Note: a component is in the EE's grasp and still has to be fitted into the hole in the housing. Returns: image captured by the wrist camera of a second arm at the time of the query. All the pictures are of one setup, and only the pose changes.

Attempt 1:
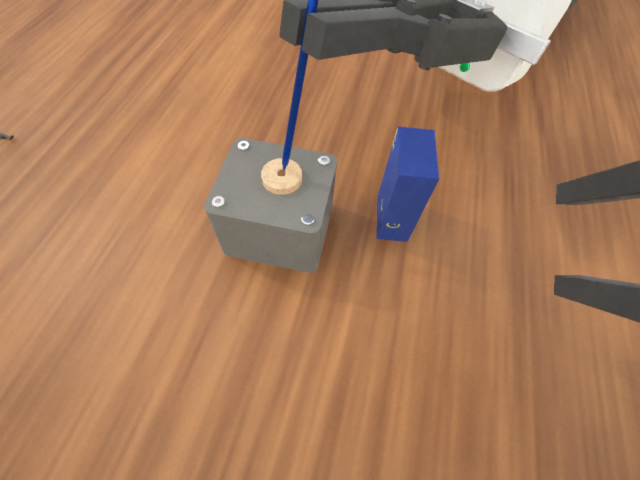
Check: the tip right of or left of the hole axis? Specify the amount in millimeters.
0.9 mm right

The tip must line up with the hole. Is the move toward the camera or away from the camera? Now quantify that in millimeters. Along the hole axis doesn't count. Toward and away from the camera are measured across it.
0.8 mm toward

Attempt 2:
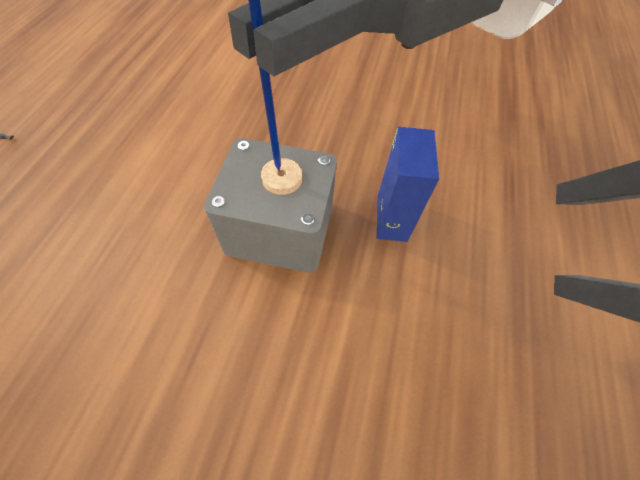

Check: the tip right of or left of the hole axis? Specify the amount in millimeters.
1.0 mm left

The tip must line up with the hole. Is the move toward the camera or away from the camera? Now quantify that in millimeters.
0.3 mm away

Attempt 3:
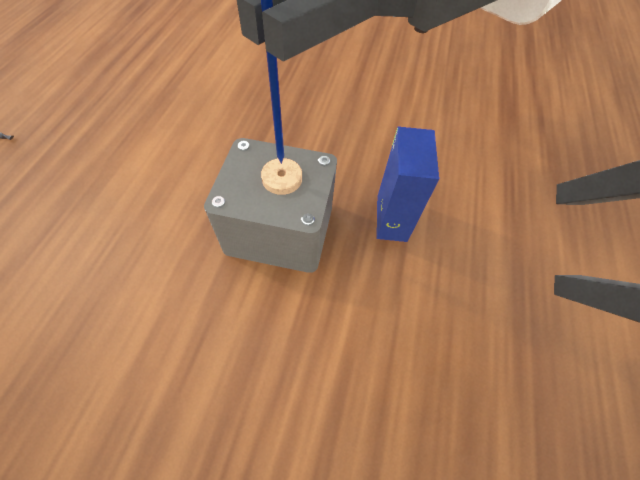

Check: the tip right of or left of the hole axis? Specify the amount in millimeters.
0.2 mm right

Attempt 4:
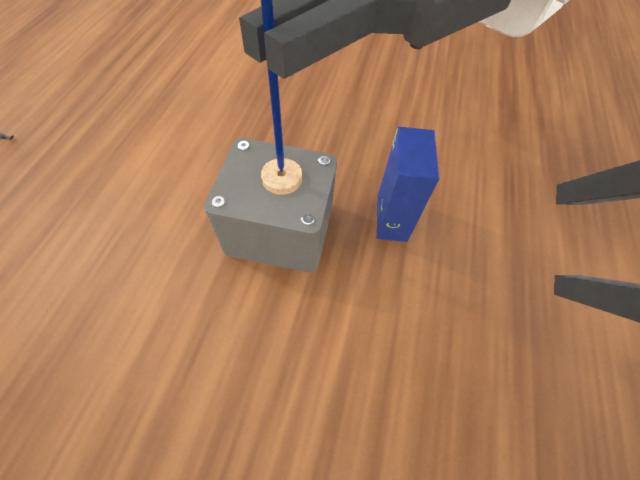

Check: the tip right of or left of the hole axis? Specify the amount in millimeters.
0.0 mm

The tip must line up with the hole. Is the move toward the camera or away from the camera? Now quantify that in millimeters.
0.0 mm

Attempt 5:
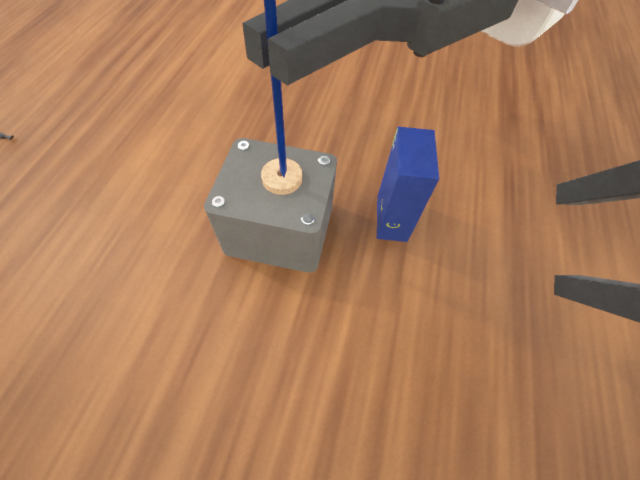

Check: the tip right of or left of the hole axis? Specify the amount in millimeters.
0.8 mm right

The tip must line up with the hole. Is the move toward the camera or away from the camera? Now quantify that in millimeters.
2.8 mm away

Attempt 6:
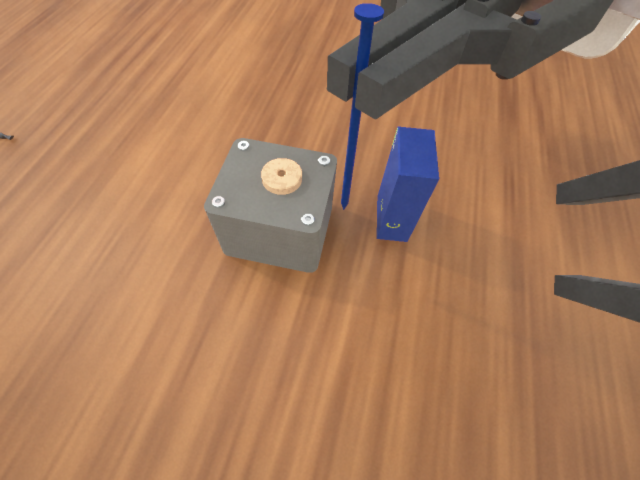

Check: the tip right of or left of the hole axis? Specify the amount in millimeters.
25.3 mm right

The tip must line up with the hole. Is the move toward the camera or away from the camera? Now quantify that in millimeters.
18.0 mm away

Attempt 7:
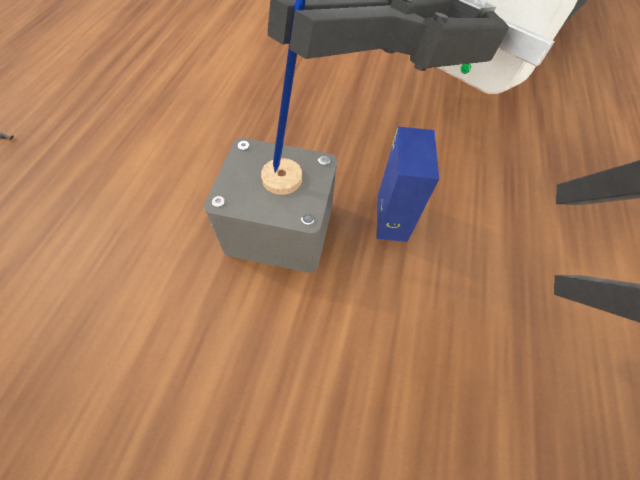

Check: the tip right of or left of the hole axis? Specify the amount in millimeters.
2.7 mm left

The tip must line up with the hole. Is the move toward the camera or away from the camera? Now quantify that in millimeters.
2.1 mm away

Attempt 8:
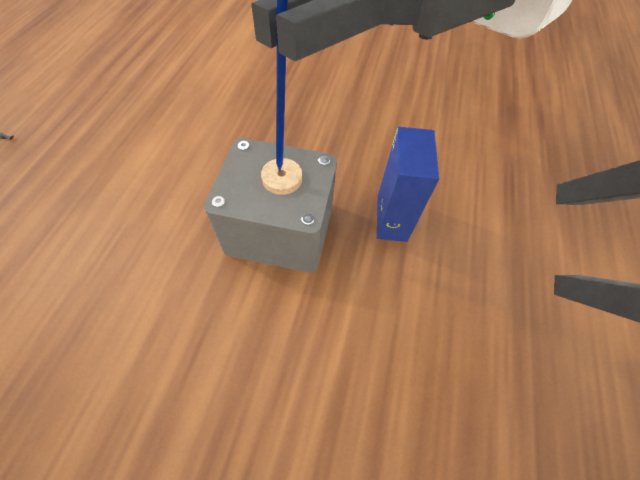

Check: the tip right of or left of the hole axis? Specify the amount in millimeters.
0.8 mm left

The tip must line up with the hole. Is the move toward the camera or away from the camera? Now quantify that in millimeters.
0.7 mm away
